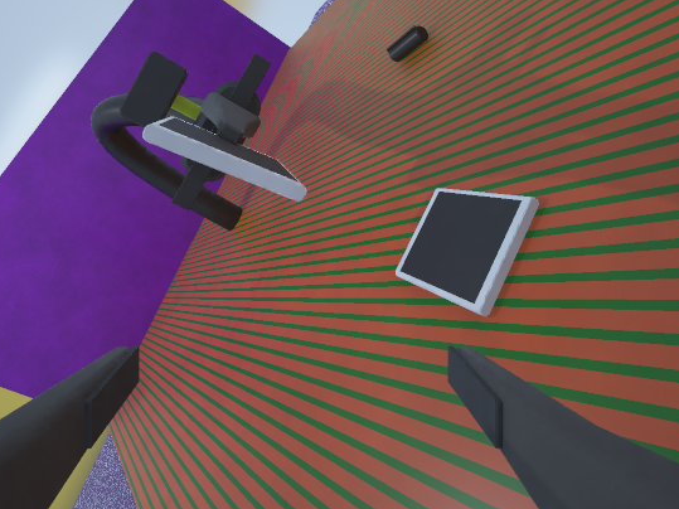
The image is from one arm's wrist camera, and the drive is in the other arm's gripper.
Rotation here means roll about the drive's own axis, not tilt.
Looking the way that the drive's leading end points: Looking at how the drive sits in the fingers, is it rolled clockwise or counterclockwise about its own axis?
clockwise
